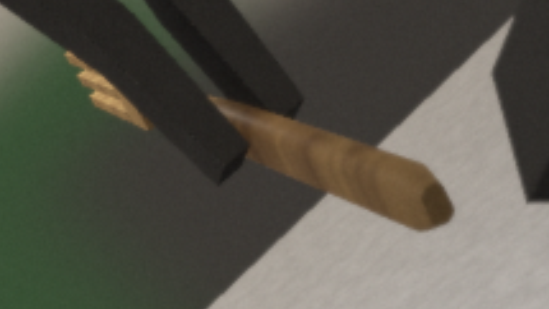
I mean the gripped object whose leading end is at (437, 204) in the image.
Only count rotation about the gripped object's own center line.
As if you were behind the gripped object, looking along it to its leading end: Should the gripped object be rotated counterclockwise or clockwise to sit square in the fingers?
Clockwise

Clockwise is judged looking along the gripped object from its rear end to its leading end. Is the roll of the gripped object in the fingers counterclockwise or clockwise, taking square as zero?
Counterclockwise

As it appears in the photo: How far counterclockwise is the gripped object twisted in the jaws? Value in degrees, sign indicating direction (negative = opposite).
-6.6
